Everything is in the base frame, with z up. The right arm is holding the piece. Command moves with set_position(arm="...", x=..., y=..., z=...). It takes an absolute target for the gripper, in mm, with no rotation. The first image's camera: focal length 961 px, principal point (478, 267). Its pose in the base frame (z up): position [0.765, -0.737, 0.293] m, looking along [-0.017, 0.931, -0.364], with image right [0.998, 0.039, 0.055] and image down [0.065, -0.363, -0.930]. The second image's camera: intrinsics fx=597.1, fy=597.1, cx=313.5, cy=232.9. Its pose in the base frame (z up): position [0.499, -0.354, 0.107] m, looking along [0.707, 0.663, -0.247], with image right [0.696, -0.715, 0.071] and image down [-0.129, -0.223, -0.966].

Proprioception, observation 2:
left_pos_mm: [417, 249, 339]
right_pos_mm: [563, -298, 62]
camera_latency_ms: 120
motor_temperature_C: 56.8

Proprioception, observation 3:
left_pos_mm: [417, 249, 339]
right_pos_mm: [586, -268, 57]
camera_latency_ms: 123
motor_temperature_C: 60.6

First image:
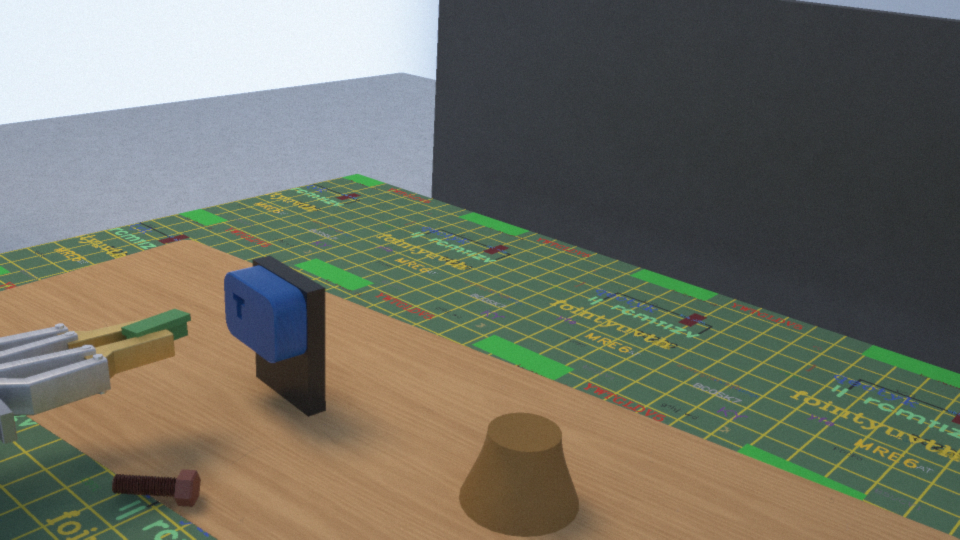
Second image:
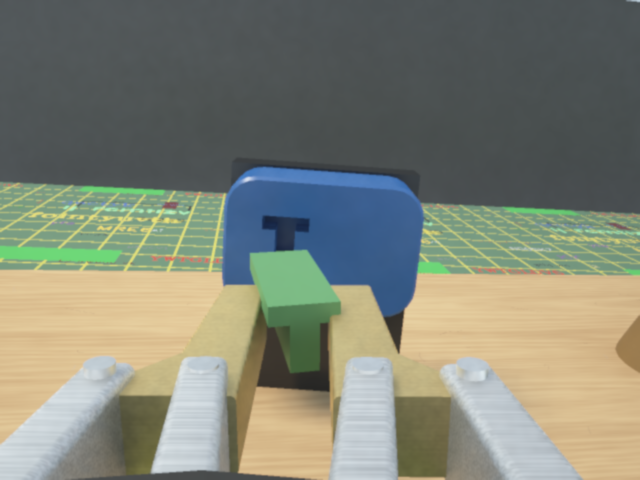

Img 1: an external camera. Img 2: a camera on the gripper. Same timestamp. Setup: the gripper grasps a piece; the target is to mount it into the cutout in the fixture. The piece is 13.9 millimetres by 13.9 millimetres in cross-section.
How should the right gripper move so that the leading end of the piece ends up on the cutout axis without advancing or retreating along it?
set_position(arm="right", x=586, y=-268, z=58)
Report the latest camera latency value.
123 ms
